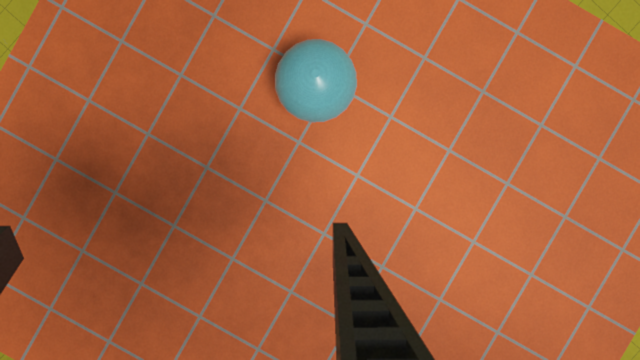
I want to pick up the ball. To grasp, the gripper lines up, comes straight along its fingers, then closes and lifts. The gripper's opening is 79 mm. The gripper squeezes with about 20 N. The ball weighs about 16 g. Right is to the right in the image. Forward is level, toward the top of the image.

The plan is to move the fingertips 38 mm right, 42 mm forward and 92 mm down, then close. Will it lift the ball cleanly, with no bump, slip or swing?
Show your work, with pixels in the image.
Open fingertips: (232, 114) and (412, 112)
Their height above the table: 27 mm
Way in: clear.
The fingers overlap it by 3 mm from their tips.
They meet a corner or a slope.
That's too steep for friction to hold.
Answer: No.
